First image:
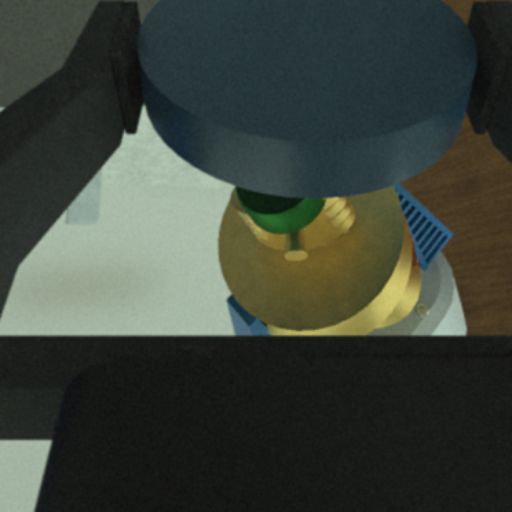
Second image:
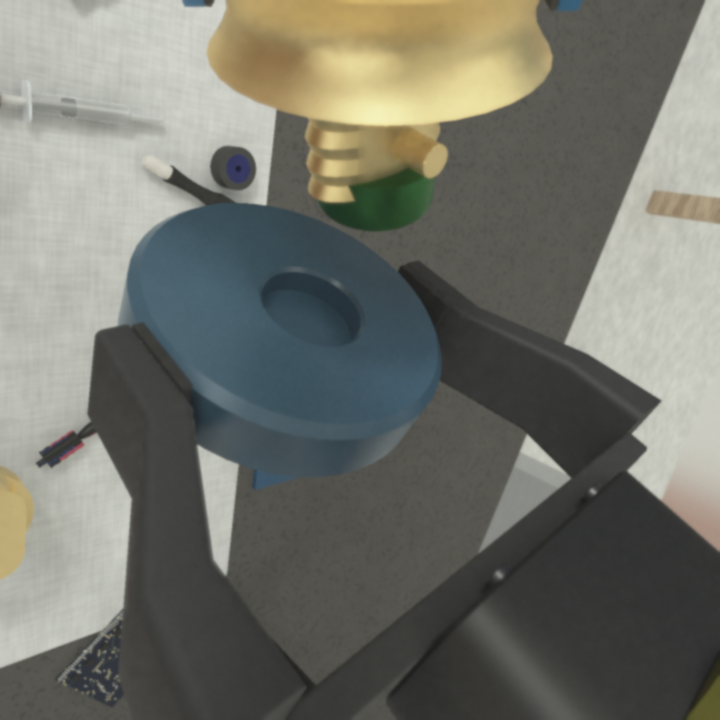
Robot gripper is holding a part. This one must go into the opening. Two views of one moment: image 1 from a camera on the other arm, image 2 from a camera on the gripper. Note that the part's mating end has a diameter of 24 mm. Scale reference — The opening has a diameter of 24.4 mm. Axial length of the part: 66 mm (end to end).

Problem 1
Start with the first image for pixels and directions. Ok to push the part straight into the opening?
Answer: No. Swing the part's rear end 18.4° left and 13.7° toward the camera, pivoting on its tip. Shift the part 4.2 mm right and 0.8 mm toward the camera. Then push it straight in.
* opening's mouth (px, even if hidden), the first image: (294, 90)
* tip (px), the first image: (275, 174)
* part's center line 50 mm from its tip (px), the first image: (323, 253)
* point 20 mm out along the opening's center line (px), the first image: (291, 152)
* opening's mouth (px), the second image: (313, 304)
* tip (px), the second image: (374, 198)
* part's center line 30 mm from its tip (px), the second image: (379, 46)
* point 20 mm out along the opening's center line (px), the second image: (346, 237)
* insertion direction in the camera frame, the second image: [-0.39, 0.66, 0.64]
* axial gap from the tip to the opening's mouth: 28.8 mm
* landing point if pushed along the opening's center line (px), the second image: (324, 298)
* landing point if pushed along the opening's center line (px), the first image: (276, 87)

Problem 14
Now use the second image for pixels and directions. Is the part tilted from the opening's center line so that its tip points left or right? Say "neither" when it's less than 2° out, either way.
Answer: right

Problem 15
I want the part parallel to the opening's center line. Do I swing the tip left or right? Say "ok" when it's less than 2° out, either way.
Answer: left

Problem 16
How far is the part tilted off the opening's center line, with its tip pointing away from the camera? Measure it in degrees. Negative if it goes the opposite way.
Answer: 9.0
